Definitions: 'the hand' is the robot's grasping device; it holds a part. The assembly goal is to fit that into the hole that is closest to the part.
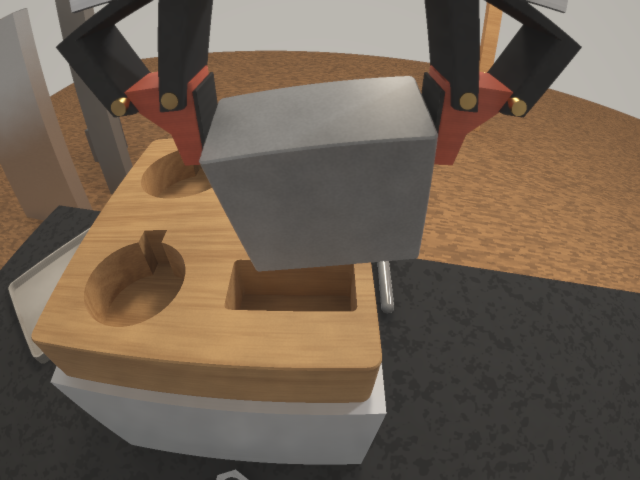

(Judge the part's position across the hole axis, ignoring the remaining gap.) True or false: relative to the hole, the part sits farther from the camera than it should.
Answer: False
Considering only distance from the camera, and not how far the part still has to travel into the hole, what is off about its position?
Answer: It is too close to the camera
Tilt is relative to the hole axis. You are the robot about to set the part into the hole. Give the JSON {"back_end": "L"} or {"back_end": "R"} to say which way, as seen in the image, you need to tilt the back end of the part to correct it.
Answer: {"back_end": "R"}
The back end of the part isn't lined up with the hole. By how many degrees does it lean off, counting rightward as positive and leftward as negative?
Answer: -8°
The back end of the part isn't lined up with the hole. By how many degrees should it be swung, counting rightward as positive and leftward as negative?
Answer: +8°
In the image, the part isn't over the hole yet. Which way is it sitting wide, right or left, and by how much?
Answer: Right, 19 mm
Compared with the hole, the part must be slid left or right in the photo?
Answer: Left
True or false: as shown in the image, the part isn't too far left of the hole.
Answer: True
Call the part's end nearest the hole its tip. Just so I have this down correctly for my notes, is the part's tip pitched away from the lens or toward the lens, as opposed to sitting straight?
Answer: Away
